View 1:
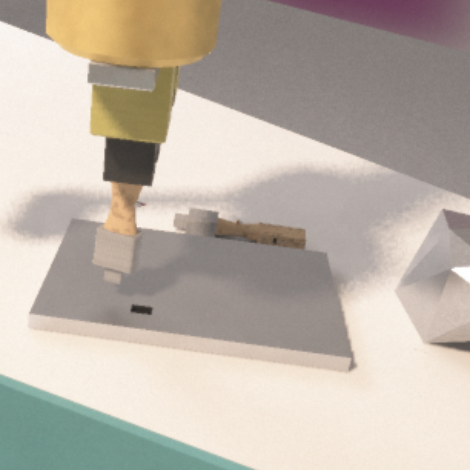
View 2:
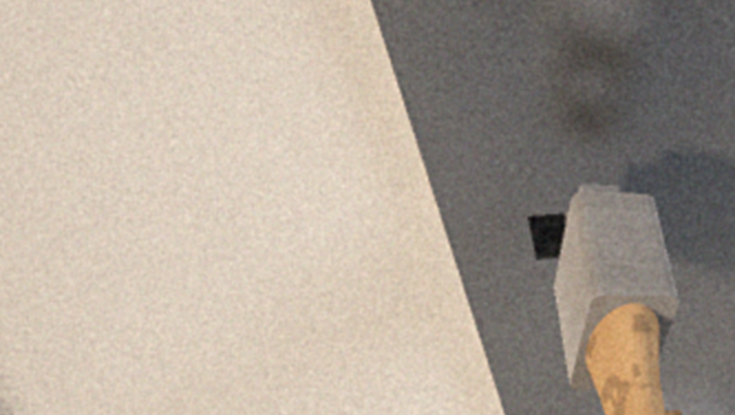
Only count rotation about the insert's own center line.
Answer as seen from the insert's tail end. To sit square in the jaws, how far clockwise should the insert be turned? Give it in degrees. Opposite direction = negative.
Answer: -15.5
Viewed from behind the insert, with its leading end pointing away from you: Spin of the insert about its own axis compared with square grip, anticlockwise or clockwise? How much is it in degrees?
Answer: 15.5° clockwise
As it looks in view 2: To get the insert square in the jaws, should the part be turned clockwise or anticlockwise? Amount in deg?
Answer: 15.5° anticlockwise
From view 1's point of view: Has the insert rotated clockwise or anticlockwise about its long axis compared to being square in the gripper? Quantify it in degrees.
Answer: 15.5° clockwise
